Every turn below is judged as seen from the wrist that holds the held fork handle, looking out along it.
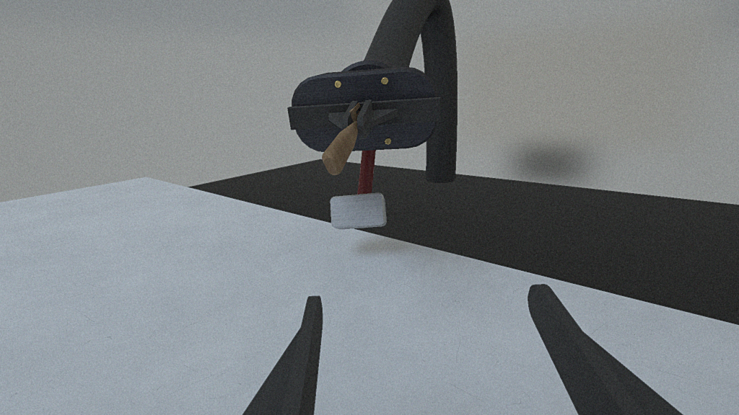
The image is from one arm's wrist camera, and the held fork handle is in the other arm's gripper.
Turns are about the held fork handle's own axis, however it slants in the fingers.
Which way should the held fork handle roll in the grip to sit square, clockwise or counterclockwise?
Counterclockwise
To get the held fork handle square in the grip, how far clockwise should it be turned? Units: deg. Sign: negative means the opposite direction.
-19
